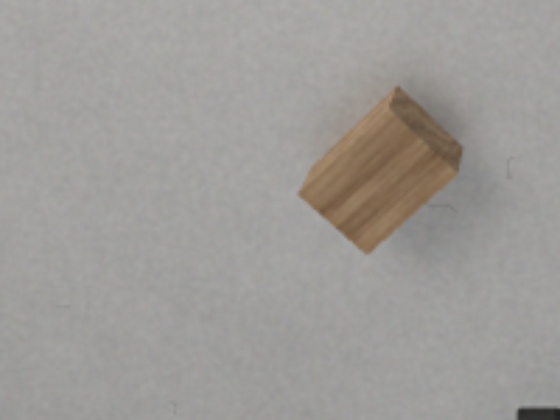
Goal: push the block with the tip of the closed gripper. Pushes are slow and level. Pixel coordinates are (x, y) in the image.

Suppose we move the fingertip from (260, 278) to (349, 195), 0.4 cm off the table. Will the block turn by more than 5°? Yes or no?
No
